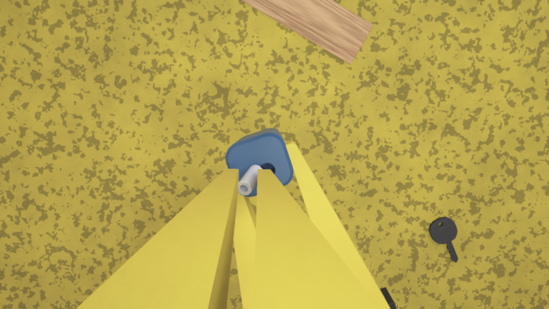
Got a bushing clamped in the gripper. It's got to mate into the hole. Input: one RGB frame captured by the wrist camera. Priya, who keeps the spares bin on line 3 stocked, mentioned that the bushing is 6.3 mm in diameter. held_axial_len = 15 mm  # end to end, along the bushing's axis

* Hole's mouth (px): (267, 170)
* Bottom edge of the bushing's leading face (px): (257, 178)
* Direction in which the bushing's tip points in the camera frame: [0.27, -0.39, 0.88]
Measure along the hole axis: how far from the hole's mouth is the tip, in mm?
Hard to tell from nearly end-on: roughly 0 to 6 mm. A side view would settle it.
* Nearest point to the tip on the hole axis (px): (267, 171)
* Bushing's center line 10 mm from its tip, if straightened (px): (255, 175)
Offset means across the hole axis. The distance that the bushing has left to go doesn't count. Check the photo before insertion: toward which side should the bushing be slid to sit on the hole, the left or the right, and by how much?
The right, 4.6 mm
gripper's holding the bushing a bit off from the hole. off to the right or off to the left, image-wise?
to the left
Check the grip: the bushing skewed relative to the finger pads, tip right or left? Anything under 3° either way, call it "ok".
Right
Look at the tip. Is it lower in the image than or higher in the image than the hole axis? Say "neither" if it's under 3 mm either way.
neither
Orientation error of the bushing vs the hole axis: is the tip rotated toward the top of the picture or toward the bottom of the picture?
Up
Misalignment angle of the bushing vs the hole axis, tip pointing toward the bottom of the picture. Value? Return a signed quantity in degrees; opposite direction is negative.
-16.9
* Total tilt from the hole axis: 23.6°
